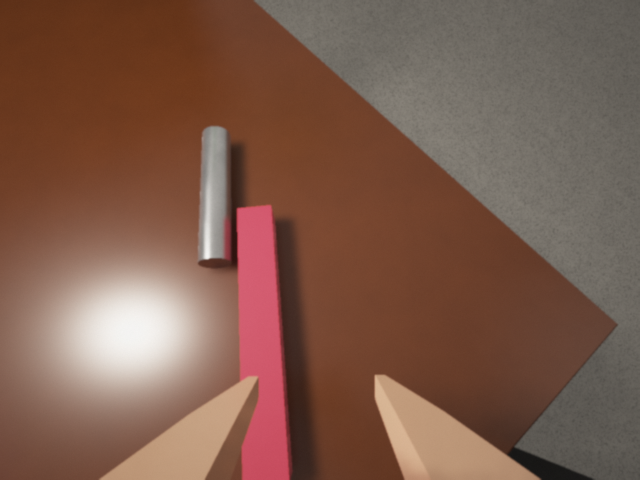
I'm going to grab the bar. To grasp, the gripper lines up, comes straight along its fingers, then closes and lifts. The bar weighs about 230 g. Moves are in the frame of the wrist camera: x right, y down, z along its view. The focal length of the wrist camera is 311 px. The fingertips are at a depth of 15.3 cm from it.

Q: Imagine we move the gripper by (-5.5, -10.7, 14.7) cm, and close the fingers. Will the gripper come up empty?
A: Yes

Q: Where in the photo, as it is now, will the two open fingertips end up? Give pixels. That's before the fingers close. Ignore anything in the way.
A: (231, 204) and (291, 203)
